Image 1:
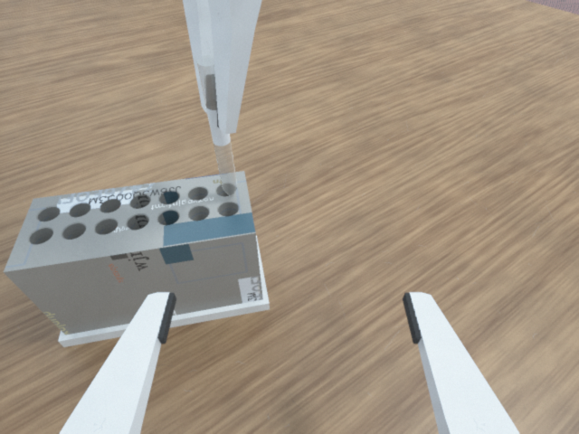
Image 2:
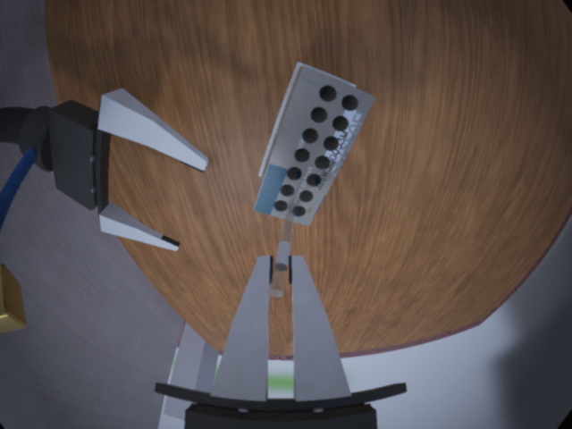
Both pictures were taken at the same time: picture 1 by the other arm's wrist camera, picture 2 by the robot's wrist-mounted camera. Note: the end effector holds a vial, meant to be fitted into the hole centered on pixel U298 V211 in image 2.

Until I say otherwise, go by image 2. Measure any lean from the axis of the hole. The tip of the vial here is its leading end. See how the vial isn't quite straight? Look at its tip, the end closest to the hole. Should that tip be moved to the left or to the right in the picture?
Left
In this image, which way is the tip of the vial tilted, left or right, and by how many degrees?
Right, 5 degrees
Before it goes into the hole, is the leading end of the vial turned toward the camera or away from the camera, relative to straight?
away
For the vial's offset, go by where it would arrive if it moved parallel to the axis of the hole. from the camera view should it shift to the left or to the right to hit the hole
to the right
